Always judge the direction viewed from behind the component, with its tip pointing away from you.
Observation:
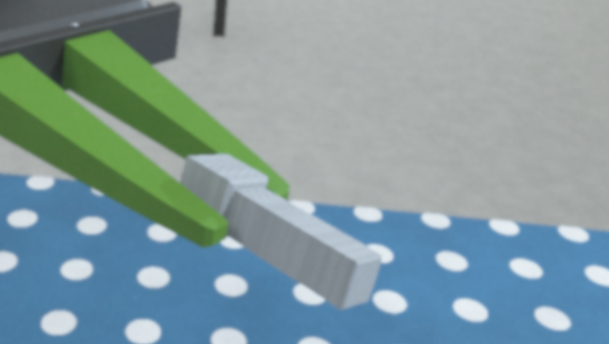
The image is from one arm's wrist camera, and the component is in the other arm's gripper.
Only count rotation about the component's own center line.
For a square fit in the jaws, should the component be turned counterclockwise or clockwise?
clockwise
